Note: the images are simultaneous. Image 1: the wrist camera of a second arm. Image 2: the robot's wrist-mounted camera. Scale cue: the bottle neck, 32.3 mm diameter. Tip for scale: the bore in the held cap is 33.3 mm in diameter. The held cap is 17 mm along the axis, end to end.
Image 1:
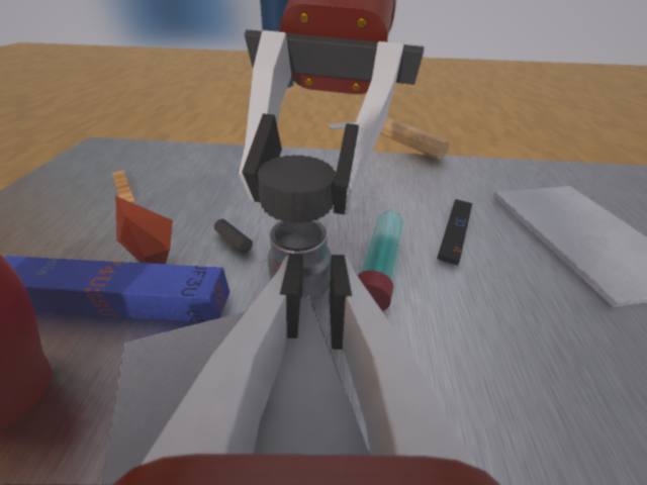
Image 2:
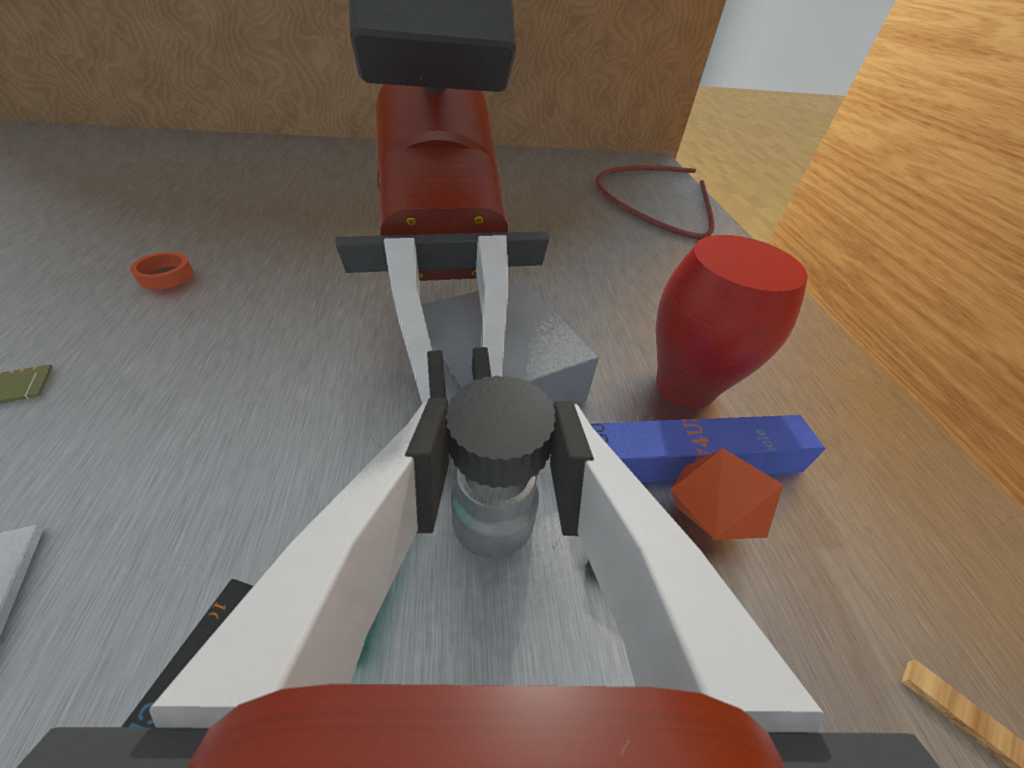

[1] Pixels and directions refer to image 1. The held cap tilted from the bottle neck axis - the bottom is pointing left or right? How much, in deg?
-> 2.1 deg left
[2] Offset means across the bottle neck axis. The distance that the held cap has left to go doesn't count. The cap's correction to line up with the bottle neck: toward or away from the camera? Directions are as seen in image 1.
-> Toward
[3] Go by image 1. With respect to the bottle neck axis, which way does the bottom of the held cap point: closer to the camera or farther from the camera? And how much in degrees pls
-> 0.5 deg farther
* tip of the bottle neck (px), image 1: [298, 232]
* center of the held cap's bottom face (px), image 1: [297, 201]
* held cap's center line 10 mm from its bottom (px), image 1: [297, 184]
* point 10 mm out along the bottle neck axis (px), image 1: [297, 218]
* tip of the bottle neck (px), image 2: [497, 471]
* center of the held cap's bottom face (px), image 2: [500, 443]
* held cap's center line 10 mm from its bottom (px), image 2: [500, 426]
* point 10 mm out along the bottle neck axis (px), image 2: [498, 457]
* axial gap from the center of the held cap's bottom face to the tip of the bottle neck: 20 mm
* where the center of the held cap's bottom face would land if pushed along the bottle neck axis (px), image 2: [497, 473]
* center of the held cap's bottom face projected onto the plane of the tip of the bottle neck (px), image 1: [298, 231]
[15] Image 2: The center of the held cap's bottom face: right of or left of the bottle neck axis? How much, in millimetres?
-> 0 mm
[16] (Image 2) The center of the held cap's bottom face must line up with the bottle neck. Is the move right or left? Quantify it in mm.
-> 0 mm
